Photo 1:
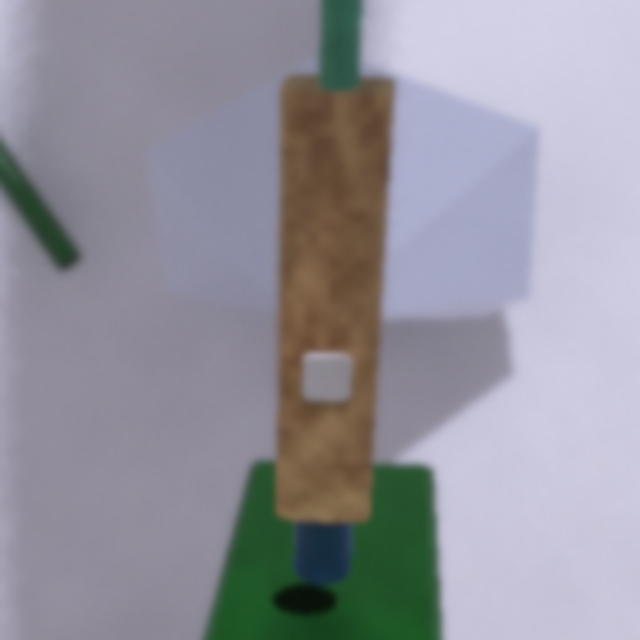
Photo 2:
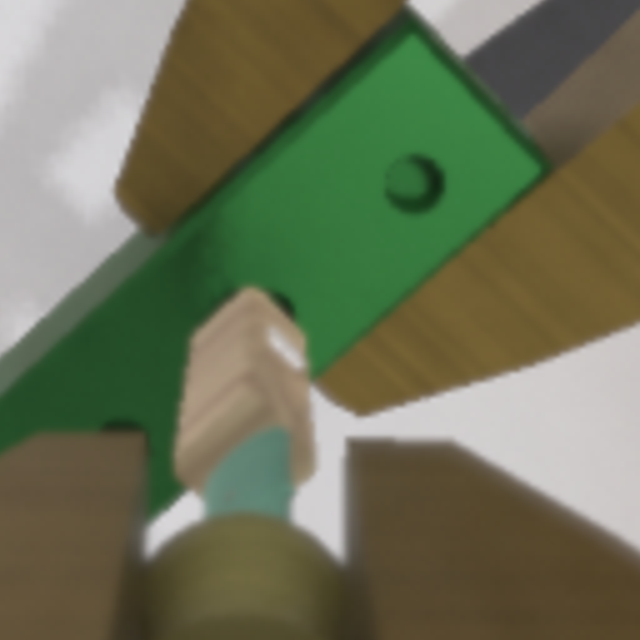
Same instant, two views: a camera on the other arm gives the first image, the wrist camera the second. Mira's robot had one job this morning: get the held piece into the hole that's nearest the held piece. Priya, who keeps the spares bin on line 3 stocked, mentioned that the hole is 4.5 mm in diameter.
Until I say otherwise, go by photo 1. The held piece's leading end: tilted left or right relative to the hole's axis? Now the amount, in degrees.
left, 1°

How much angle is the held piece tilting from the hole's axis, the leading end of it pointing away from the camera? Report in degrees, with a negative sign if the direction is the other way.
1

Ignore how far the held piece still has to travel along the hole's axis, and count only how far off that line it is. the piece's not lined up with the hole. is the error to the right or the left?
to the right

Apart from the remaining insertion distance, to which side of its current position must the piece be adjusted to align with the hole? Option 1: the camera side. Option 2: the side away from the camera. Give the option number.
1

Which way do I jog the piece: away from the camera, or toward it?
toward
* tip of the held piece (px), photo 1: (321, 571)
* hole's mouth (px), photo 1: (305, 599)
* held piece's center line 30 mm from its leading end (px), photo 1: (337, 123)
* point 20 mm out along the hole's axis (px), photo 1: (306, 318)
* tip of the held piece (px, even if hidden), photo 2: (248, 322)
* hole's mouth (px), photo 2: (266, 318)
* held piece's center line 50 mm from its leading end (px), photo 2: (244, 581)
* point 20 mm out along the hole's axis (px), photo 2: (267, 405)
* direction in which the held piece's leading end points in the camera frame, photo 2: [0.03, -0.21, 0.98]
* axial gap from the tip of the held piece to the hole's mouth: 1.8 mm
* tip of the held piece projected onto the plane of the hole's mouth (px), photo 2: (248, 315)
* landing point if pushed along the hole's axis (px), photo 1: (321, 594)
